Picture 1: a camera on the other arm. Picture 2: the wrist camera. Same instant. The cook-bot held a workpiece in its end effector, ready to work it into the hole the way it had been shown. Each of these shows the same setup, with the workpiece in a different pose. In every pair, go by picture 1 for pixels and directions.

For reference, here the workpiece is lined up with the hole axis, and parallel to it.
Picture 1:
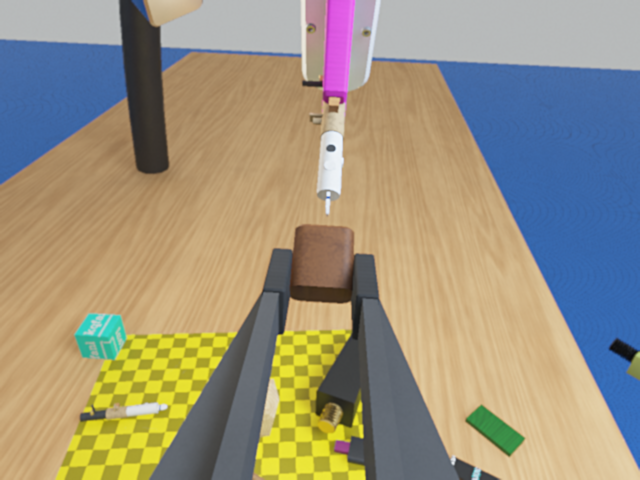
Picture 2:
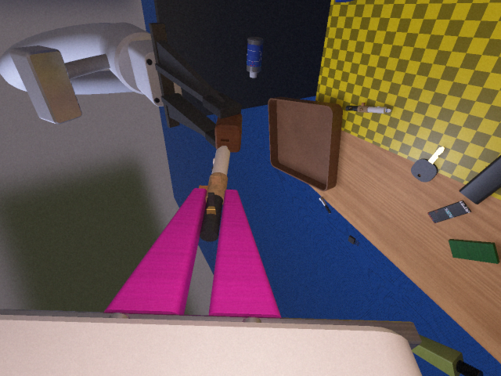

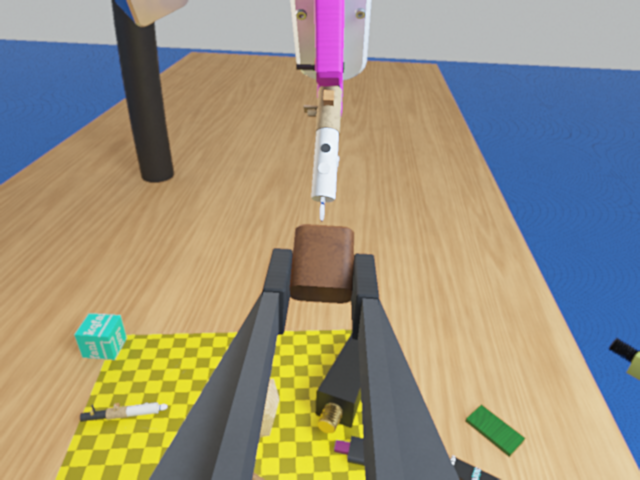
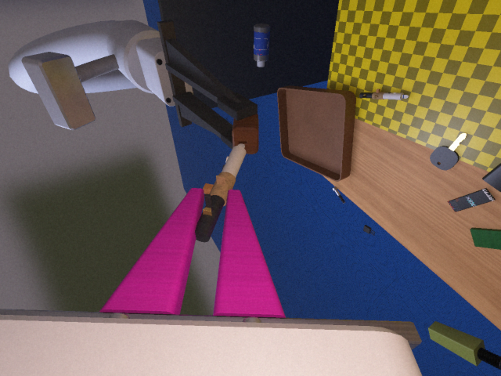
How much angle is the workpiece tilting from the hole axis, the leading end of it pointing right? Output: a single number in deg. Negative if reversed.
0
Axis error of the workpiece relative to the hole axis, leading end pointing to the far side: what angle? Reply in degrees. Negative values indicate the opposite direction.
12
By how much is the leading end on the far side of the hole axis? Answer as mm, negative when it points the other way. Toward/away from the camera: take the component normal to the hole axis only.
-0.1
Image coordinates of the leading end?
(321, 220)
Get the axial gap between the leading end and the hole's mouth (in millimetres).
4.1 mm

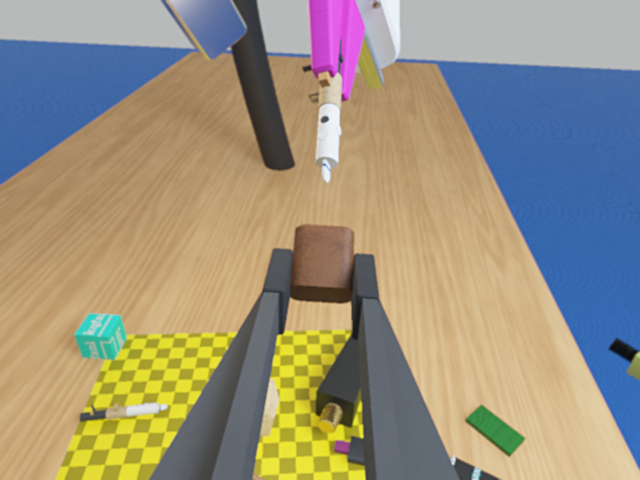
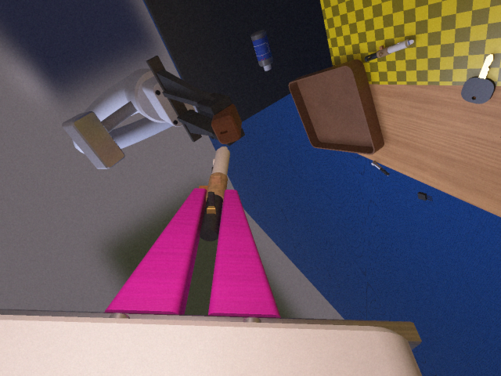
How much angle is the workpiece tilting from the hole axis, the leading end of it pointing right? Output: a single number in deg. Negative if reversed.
1
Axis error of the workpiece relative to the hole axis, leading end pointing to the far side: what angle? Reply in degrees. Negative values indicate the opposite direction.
0
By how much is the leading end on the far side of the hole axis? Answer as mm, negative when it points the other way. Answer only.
2.8
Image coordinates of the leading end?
(325, 181)
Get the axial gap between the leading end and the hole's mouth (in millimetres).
21.6 mm

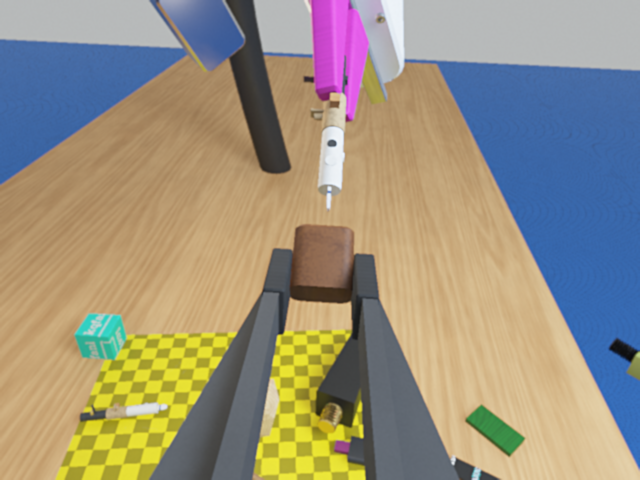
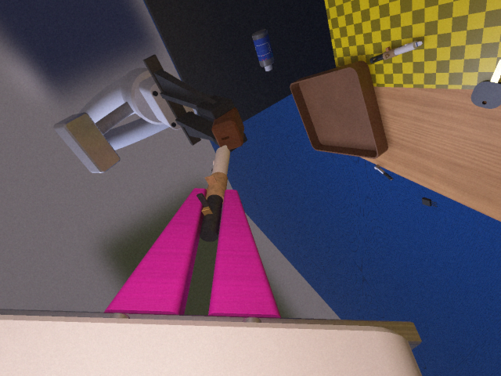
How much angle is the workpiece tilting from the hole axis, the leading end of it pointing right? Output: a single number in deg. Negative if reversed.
0
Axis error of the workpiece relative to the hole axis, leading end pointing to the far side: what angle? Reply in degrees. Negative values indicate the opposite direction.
0
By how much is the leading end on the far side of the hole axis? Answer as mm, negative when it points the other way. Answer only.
0.0
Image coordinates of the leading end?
(328, 209)
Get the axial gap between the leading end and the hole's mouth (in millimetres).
8.6 mm

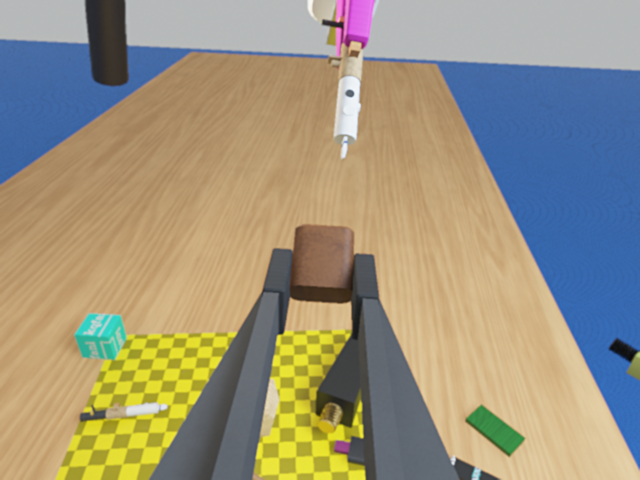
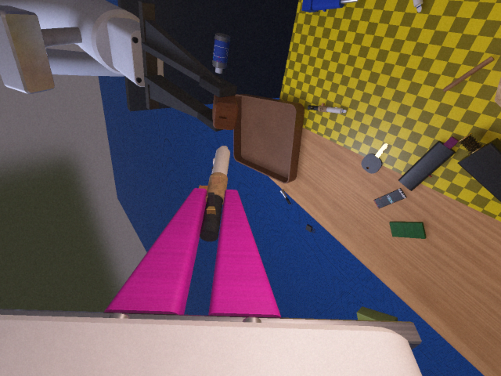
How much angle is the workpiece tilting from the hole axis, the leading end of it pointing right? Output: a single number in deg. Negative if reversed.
-2
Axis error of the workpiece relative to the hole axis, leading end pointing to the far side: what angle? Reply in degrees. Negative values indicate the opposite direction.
8
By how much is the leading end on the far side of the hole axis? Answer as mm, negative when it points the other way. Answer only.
0.0
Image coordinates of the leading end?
(343, 158)
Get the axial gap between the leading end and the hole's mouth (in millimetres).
29.6 mm
